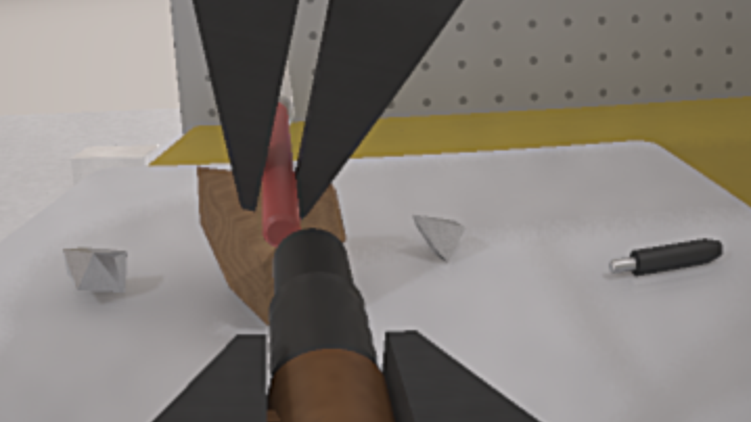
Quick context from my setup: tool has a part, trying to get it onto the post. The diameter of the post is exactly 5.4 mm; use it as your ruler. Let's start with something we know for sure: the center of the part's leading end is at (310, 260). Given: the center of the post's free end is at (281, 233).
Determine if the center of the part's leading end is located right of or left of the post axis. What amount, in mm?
3.5 mm right
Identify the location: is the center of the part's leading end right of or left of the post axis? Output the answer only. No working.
right
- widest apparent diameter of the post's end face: 29 px
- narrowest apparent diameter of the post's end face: 26 px
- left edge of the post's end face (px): (267, 234)
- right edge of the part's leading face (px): (347, 256)
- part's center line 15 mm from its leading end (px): (318, 324)
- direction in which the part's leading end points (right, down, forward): [0.00, -0.25, 0.97]
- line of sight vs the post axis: 27°
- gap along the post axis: 8.2 mm
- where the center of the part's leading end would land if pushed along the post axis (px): (306, 232)
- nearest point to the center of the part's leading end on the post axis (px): (283, 261)
